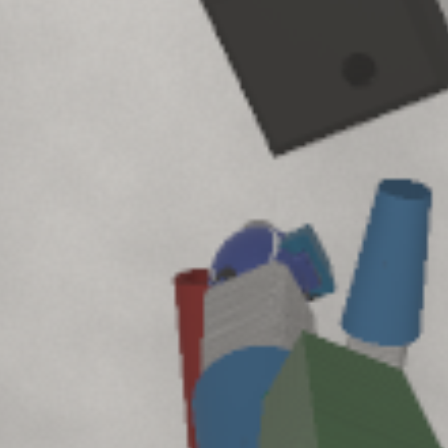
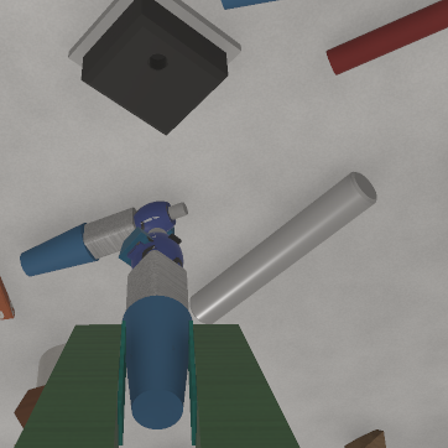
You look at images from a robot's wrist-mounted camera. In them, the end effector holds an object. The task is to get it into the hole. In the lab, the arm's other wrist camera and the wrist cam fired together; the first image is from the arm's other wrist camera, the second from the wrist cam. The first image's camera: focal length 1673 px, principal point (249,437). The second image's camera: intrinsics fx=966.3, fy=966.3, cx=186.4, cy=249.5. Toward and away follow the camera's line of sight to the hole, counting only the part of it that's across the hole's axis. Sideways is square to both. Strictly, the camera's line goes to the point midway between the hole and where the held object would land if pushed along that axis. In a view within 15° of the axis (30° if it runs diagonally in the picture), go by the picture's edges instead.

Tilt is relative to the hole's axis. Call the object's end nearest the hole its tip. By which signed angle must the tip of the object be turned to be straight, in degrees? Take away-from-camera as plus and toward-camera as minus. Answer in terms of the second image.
-14°

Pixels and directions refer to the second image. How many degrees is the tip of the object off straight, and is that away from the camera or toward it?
14°, away from the camera

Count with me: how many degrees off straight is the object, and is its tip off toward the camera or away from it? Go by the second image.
14 degrees, away from the camera.
